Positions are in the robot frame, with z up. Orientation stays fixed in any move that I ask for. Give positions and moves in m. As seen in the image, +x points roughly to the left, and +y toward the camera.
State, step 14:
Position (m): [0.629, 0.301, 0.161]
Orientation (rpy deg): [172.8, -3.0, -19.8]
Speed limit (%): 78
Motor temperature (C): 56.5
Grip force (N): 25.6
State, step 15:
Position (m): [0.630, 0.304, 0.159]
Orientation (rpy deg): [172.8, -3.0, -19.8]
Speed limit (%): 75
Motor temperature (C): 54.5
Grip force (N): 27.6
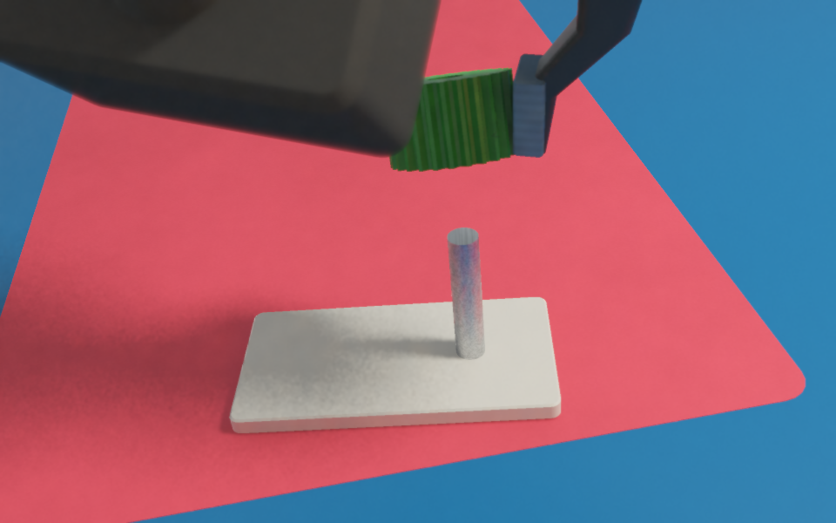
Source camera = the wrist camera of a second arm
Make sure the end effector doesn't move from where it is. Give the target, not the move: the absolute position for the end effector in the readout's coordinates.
[0.630, 0.304, 0.159]
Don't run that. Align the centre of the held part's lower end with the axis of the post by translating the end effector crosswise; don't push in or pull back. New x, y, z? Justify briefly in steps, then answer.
Now at [0.630, 0.304, 0.159]
Move by [-0.001, -0.001, 0.000]
x: 0.630 - 0.001 = 0.629
y: 0.304 - 0.001 = 0.303
z: 0.159 + 0.000 = 0.159
So: [0.629, 0.303, 0.159]
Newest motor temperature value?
54.5 C
